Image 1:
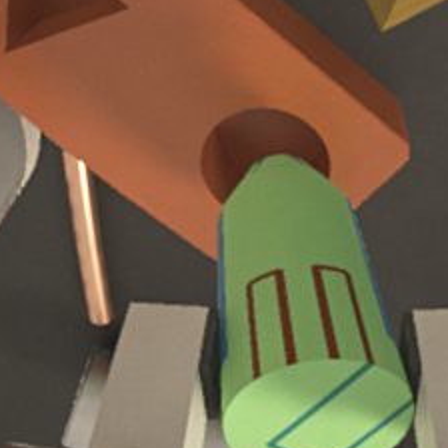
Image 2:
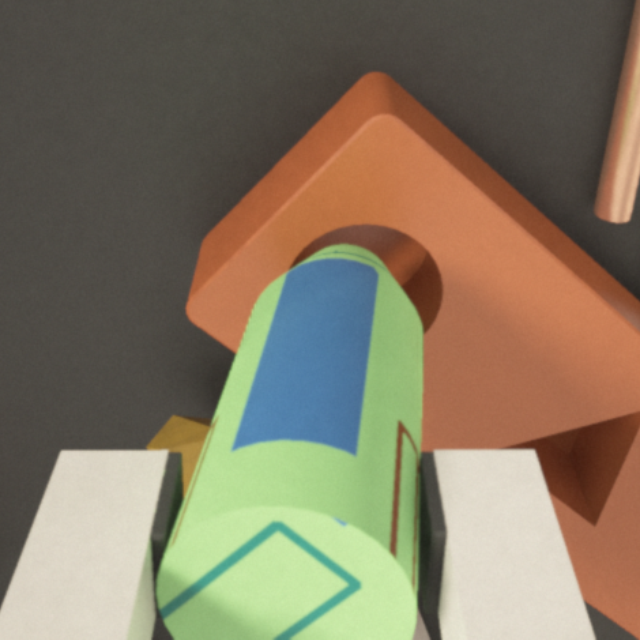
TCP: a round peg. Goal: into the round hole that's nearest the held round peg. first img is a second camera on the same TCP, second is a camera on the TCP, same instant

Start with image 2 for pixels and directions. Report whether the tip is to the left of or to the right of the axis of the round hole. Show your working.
Tip at (346, 283), round hole at (363, 295)
Gap along the axis ≈ 2.2 mm
Pushed straight in, it lands at (345, 277)
Its miss has a component of 16.4 px to the left
Scale that way ≈ 5.12 px/mm
Offset = 16.4 / 5.12 = 3.2 mm
Final answer: Left
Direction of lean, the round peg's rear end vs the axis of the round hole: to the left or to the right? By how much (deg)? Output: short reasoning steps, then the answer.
Tip at (346, 283)
50 mm back along its center line: (310, 472)
If it were straight, that would be at (356, 475)
The difference has a component of 45.8 px to the left
At about 7.19 px/mm, that's 45.8 / 7.19 = 6.4 mm
Its rear end leans asin(6.4 / 50) = 7° that way, so its tip points to the right
Final answer: Left, 7 degrees
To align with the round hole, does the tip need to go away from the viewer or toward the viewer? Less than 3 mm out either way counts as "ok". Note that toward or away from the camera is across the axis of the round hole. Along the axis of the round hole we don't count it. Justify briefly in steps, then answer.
Image 2: tip at (346, 283), round hole at (363, 295)
Image 1: tip at (280, 186), round hole at (265, 167)
Let g be the gap along the axis, d the offset away from image 2's camera, and s the offset to the right in image 2
s ≈ -3.2 mm
In image 2 it looks -2.4 mm out along the axis: 0.54 g + 0.84 d + 0.01 s = -2.4
In image 1 it looks 4.0 mm out along the axis: 0.51 g - 0.83 d + 0.2 s = 4.0
Solving: g = 2.2 mm, d = -4.2 mm
Final answer: Away
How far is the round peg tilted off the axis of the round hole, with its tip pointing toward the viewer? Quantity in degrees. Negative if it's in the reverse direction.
-1
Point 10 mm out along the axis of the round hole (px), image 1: (262, 189)
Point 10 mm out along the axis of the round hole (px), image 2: (366, 324)
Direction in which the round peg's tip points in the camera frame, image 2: [0.07, -0.38, 0.92]
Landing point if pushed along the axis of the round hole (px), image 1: (280, 181)
